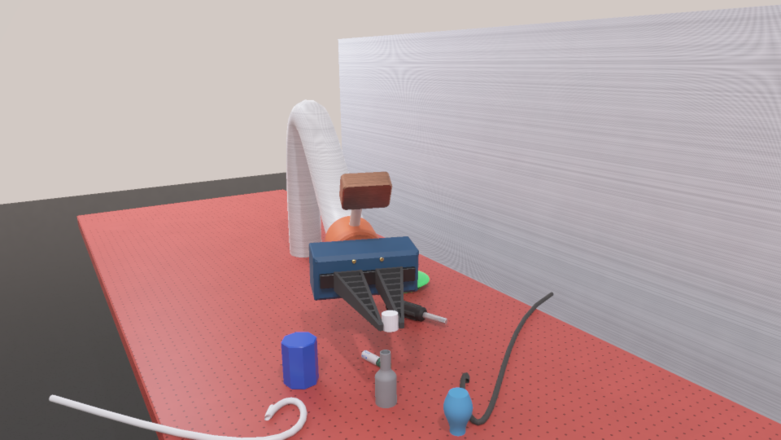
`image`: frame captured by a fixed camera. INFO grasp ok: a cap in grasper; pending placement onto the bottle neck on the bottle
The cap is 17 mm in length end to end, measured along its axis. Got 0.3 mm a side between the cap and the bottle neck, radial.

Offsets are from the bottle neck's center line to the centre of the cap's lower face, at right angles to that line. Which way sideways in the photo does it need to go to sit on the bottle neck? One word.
left
